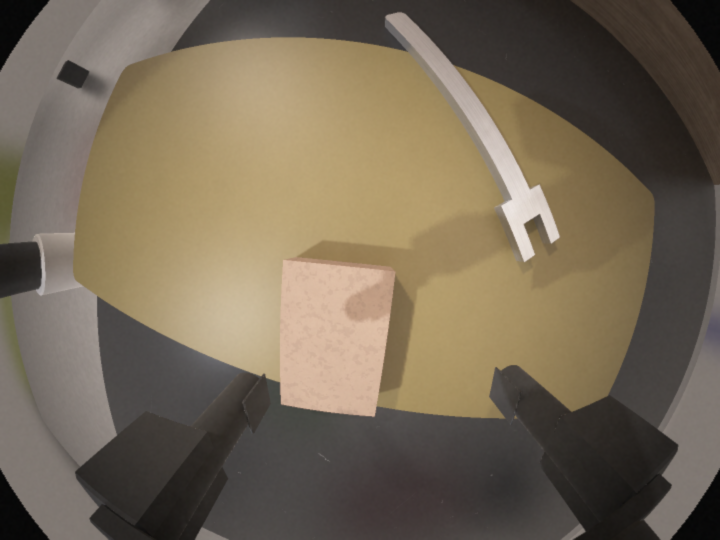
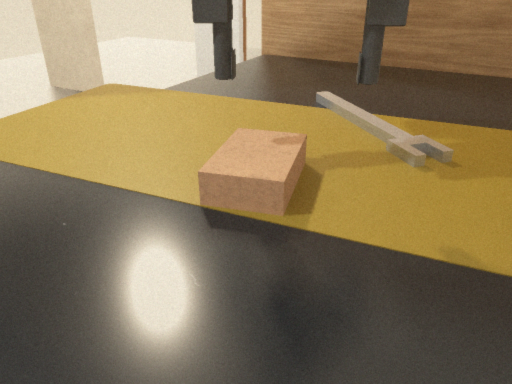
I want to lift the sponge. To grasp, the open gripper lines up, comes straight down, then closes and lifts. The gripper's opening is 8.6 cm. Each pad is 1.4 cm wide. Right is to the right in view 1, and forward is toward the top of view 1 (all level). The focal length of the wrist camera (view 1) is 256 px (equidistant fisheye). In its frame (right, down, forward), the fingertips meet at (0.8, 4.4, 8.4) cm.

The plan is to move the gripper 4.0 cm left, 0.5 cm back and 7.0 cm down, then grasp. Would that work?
No

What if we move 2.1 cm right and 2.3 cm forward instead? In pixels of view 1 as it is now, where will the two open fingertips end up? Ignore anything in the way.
(319, 335) and (544, 322)

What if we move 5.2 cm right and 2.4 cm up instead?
(419, 438) and (614, 384)

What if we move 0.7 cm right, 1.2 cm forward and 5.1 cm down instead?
(309, 320) and (464, 316)

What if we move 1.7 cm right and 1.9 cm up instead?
(301, 426) and (552, 399)
